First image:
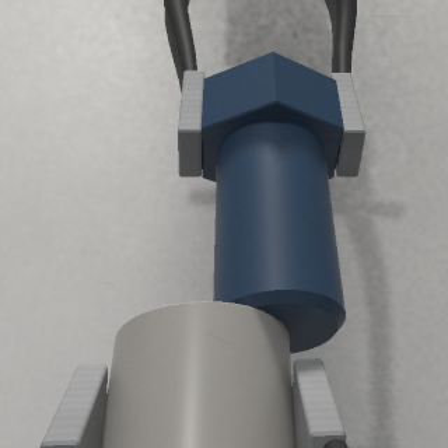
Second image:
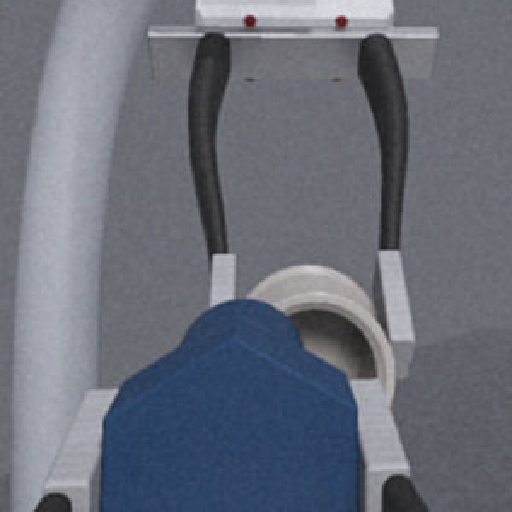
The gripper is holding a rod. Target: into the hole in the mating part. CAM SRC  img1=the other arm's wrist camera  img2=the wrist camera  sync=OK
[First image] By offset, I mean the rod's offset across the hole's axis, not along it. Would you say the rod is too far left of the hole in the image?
No

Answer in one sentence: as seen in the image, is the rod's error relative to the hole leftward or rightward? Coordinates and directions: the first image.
Its error is rightward.

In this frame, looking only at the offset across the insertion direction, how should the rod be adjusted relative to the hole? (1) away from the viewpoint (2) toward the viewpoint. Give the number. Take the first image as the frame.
1

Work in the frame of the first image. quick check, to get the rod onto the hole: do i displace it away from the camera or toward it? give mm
away from the camera, 3.3 mm

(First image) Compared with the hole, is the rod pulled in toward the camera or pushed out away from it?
Pulled in
